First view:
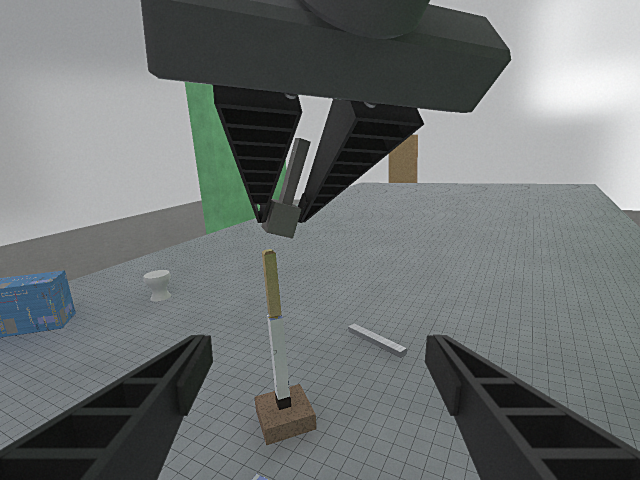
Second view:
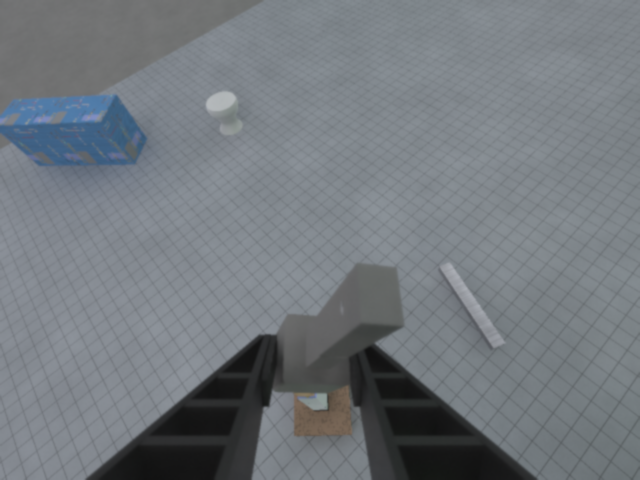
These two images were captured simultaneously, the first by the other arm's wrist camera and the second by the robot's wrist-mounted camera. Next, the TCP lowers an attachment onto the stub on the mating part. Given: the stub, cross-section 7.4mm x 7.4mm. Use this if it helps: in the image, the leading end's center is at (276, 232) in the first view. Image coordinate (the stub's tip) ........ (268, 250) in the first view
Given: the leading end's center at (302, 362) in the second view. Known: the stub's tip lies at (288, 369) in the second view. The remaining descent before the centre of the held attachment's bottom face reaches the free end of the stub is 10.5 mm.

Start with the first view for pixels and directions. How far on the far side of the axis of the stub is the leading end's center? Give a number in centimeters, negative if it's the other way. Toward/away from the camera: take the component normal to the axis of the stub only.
0.12

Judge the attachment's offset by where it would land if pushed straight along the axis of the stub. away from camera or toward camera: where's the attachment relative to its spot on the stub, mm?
away from camera, 1.2 mm

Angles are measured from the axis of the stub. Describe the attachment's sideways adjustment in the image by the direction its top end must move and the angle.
Left, 21°

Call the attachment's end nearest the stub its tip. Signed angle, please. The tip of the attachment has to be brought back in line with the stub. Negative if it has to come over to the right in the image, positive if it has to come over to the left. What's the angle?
-21°

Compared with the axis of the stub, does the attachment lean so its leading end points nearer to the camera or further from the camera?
nearer

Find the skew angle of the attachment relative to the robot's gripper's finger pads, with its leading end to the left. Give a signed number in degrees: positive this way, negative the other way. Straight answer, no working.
14

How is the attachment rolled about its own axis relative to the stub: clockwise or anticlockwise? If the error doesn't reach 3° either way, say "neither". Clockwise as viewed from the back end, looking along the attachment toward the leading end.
neither
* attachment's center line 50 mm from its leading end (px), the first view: (299, 153)
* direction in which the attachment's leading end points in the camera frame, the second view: [-0.24, 0.47, 0.85]
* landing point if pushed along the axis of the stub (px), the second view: (306, 368)
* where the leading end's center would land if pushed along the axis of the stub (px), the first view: (278, 248)

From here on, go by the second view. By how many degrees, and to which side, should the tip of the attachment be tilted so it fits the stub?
21° to the right

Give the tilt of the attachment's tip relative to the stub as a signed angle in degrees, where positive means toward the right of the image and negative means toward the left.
-21°

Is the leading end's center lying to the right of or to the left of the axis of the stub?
right
